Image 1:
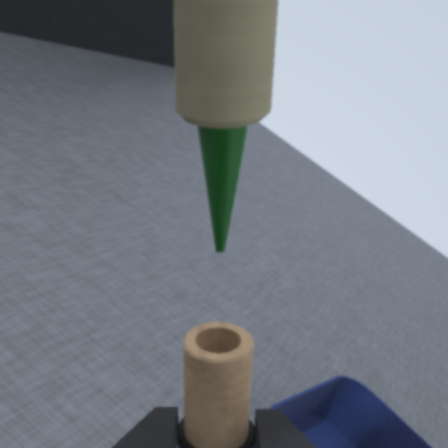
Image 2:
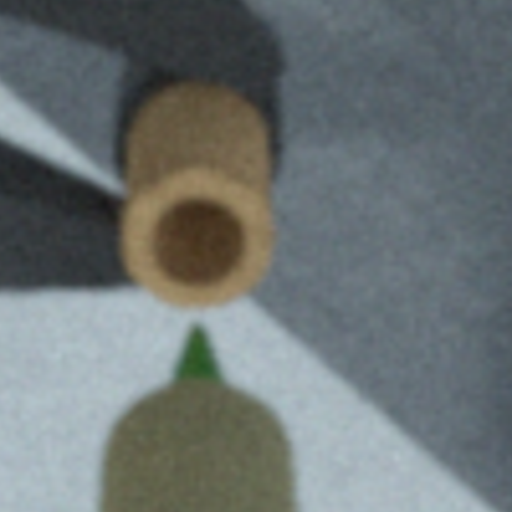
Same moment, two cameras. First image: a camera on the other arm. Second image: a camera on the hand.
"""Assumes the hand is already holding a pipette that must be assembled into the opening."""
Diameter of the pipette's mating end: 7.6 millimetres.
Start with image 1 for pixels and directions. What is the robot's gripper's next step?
It's lined up and straight, so slide it straight in.
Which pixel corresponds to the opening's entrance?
(218, 339)
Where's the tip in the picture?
(220, 250)
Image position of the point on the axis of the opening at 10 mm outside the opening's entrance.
(219, 290)
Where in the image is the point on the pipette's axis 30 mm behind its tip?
(224, 41)
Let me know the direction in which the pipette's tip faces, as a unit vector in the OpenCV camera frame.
[0.02, 0.81, 0.58]
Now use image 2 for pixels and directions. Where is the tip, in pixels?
(197, 331)
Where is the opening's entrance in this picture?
(197, 243)
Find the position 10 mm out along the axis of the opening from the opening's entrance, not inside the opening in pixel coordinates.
(197, 292)
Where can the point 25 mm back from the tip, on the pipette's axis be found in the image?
(197, 490)
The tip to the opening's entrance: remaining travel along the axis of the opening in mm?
17.2 mm
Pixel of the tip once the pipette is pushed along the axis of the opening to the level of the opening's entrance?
(197, 243)
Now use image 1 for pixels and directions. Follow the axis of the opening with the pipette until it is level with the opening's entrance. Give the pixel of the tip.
(218, 339)
